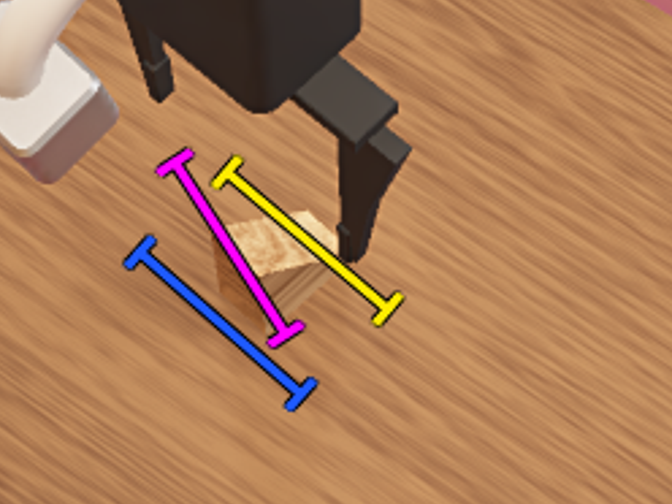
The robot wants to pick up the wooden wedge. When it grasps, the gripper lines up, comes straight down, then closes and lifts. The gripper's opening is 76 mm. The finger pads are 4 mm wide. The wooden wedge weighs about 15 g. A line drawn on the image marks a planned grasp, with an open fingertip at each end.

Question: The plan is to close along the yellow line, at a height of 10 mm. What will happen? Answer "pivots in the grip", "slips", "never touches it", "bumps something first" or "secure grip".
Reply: secure grip
